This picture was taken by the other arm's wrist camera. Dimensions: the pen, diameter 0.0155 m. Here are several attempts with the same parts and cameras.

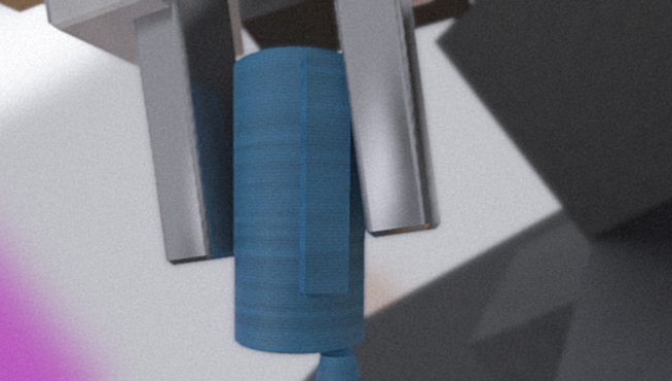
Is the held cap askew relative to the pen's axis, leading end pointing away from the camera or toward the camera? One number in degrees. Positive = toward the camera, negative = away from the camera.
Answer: -1
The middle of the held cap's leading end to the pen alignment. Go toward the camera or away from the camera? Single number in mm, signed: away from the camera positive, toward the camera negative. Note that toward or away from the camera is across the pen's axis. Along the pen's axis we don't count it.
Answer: -8
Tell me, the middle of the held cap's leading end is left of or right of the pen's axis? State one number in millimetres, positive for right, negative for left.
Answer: -5
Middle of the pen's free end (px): (337, 352)
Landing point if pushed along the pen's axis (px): (299, 341)

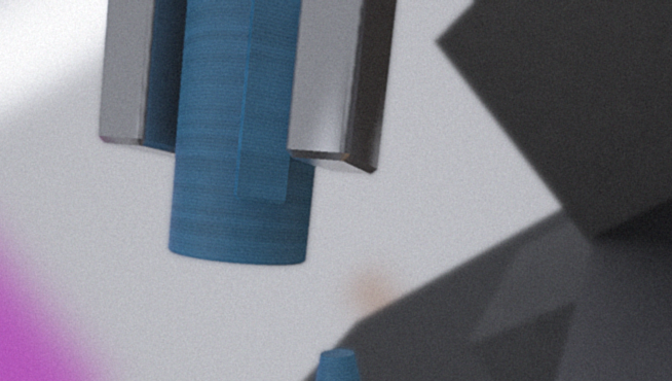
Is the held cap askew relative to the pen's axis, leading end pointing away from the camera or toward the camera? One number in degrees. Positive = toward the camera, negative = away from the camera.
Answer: -3
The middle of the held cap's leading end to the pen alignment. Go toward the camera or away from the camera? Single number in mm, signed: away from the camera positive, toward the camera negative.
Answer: -6
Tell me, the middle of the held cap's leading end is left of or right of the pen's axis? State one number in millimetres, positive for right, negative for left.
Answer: -13
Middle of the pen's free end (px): (337, 352)
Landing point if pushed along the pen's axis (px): (241, 347)

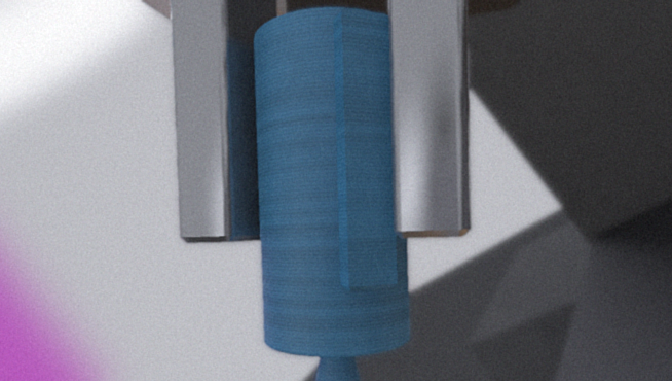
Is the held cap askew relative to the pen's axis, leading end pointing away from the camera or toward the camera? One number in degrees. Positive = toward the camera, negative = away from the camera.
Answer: 0
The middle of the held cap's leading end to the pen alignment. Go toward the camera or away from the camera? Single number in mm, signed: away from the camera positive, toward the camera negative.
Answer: 0
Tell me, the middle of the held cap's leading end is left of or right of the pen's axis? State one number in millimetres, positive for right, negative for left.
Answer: 0
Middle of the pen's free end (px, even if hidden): (337, 352)
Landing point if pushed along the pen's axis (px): (337, 352)

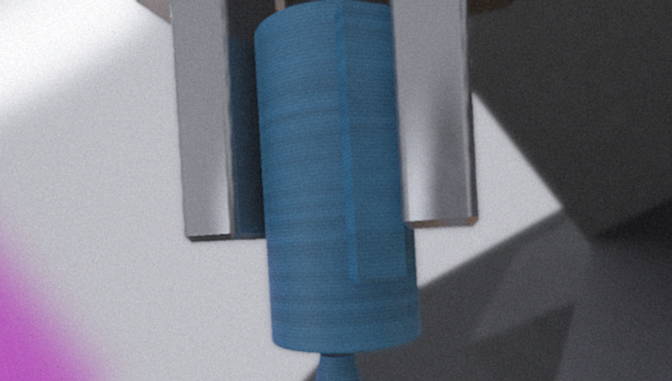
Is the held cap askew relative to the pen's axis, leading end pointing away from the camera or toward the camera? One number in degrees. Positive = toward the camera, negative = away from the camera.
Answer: +1
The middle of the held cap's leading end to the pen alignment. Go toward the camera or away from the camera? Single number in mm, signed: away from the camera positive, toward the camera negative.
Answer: +1
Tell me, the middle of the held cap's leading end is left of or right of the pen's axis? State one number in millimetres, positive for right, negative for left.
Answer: +1
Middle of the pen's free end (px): (337, 352)
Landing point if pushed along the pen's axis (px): (346, 354)

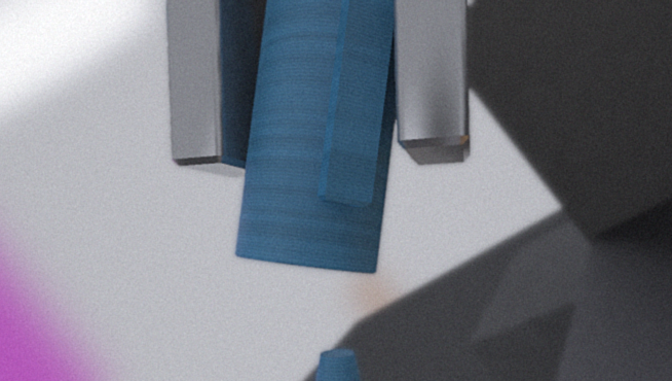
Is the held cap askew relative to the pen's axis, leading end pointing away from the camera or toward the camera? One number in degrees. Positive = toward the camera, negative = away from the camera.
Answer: +3
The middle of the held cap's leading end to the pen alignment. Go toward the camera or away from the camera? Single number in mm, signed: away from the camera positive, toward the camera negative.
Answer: -2
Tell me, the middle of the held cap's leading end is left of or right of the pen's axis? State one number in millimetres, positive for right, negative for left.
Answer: -4
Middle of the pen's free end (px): (337, 352)
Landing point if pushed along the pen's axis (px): (308, 350)

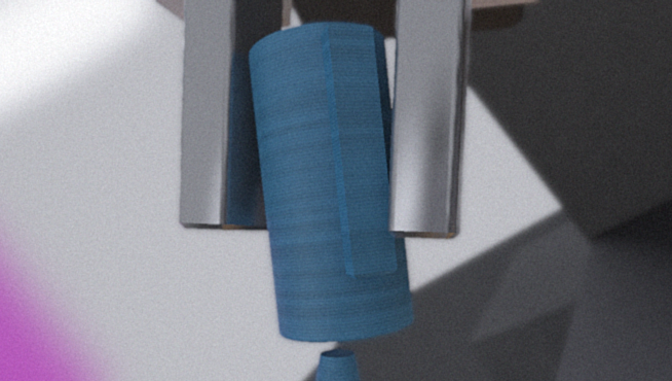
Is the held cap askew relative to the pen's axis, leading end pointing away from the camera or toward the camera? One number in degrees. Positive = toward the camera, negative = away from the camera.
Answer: 0
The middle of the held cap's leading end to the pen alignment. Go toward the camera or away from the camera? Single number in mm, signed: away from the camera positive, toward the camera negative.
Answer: -5
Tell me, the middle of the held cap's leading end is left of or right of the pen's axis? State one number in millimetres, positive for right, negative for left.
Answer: +1
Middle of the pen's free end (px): (337, 352)
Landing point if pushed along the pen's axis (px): (346, 343)

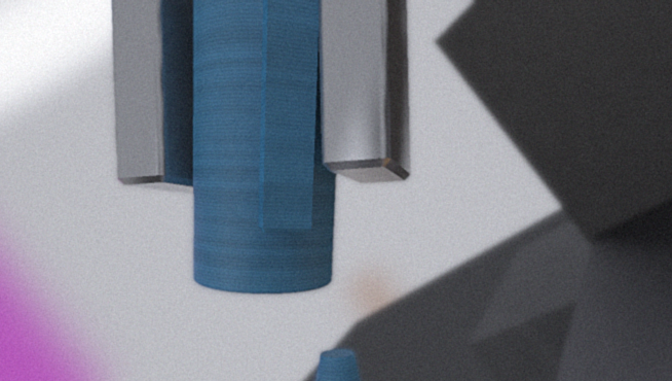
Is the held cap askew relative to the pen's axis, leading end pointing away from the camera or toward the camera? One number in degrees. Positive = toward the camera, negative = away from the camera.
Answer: -6
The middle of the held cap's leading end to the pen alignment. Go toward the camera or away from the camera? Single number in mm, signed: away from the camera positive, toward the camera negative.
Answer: -5
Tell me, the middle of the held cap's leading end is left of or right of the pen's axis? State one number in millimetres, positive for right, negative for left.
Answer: -10
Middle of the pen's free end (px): (337, 352)
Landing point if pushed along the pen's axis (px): (266, 348)

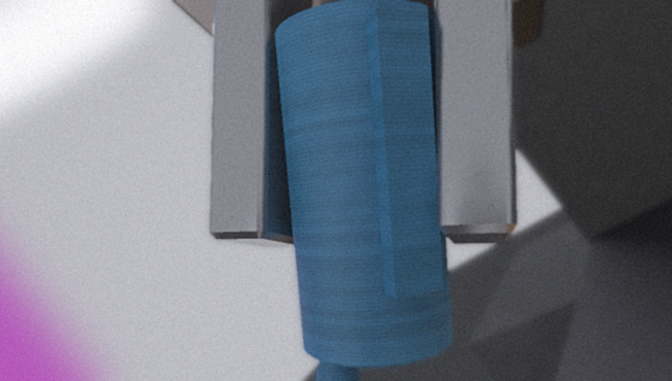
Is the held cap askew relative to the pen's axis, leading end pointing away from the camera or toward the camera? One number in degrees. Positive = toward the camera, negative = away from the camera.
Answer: -4
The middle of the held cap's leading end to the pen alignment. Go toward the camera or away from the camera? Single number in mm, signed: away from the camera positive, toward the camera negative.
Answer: +1
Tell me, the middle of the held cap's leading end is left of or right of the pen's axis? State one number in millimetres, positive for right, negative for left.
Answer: +5
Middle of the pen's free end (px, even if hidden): (337, 352)
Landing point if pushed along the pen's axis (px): (376, 354)
